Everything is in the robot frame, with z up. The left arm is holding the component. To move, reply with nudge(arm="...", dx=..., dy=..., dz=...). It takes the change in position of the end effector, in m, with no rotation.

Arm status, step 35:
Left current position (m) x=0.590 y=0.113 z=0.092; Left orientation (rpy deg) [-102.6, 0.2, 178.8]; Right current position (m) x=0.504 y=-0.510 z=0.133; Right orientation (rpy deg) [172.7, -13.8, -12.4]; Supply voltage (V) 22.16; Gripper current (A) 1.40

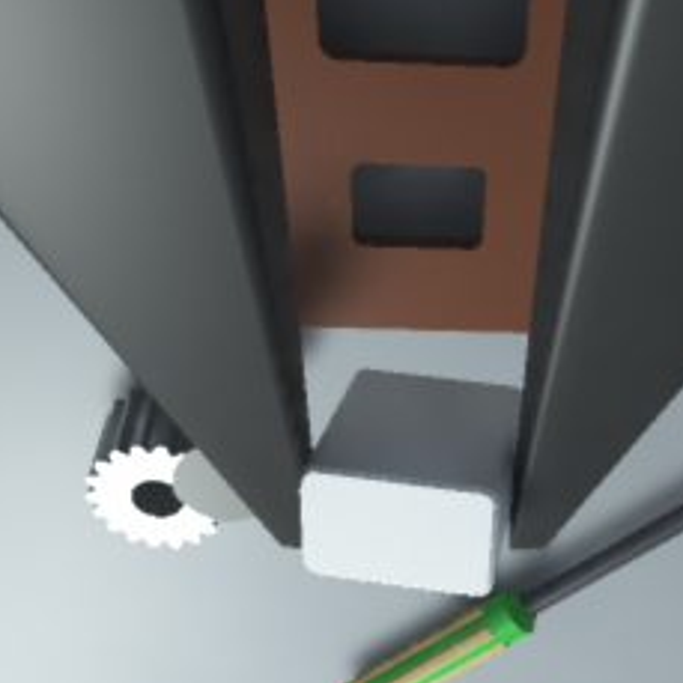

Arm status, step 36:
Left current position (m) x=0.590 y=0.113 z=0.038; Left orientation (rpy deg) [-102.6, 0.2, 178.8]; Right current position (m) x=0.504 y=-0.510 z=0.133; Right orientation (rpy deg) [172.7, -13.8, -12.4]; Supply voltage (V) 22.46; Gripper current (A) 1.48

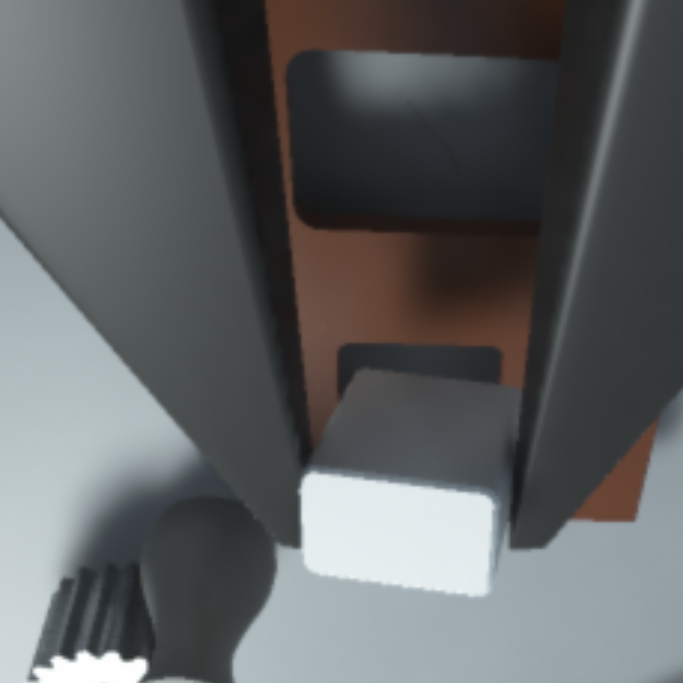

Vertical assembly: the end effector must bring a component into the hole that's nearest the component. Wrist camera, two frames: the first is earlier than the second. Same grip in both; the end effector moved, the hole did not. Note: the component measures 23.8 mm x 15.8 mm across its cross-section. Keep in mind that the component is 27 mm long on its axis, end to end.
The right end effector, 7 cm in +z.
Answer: nudge(arm="right", dx=0.000, dy=0.000, dz=0.070)
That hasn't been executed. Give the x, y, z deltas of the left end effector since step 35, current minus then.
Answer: x=0.000 y=0.000 z=-0.054
